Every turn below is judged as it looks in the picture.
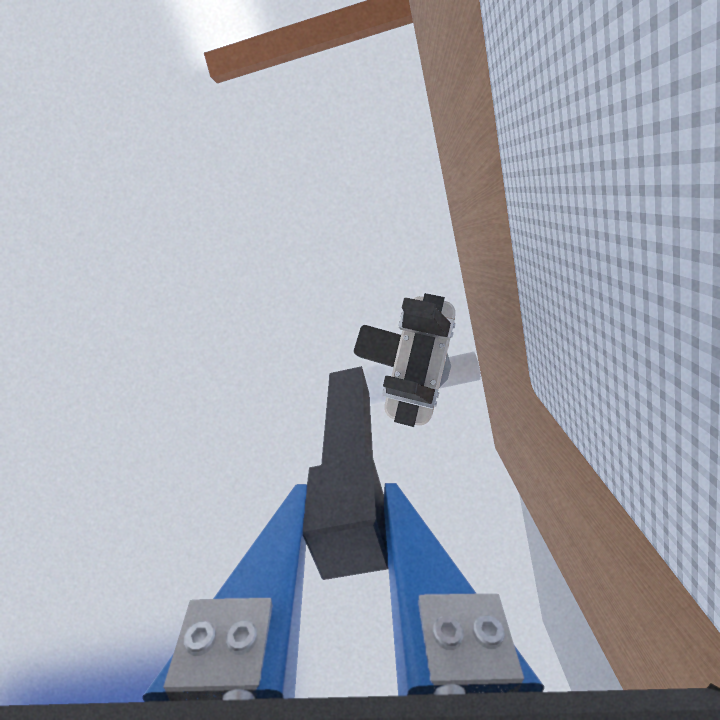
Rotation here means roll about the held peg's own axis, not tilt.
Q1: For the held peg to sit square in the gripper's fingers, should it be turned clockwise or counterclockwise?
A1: clockwise
